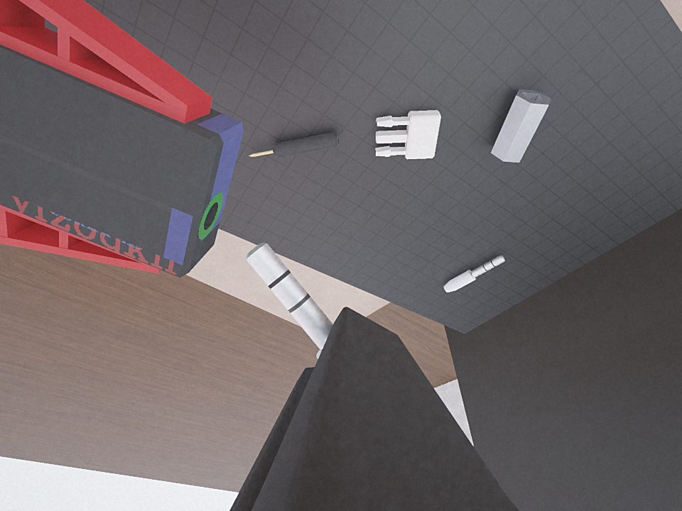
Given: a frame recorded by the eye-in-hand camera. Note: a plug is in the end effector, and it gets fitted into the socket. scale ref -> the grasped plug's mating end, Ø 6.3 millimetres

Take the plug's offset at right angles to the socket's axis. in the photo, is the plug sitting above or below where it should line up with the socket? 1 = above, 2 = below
2

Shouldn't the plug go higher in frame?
Yes

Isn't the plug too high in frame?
No

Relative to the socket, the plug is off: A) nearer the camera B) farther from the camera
B

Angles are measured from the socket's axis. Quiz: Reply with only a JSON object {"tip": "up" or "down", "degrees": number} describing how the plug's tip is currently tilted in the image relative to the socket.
{"tip": "up", "degrees": 28}

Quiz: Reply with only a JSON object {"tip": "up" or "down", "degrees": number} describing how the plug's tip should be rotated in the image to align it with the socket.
{"tip": "down", "degrees": 28}

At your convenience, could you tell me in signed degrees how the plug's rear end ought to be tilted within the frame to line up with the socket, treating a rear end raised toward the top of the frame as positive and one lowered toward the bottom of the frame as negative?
+28°
